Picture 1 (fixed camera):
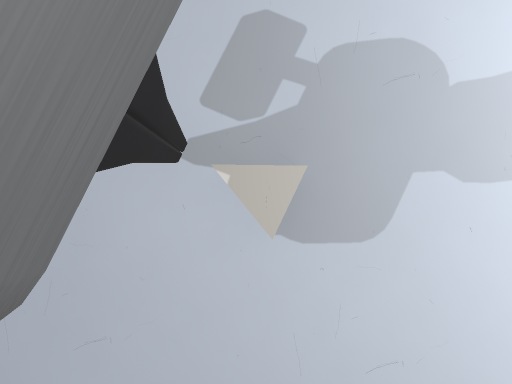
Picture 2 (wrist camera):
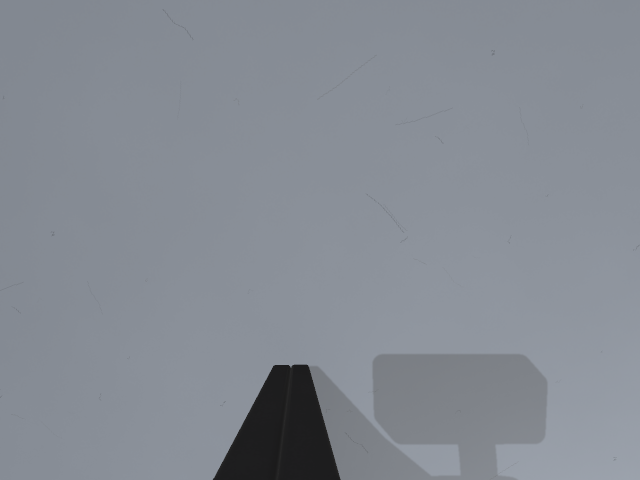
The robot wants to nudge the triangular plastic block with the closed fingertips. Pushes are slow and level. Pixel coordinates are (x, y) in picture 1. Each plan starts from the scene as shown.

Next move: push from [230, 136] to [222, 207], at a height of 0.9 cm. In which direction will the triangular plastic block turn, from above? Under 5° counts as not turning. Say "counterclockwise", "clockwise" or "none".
counterclockwise

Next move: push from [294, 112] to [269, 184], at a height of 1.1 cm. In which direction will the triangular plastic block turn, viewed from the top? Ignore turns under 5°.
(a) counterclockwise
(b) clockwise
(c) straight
b

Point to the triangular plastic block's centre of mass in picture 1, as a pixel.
[263, 190]
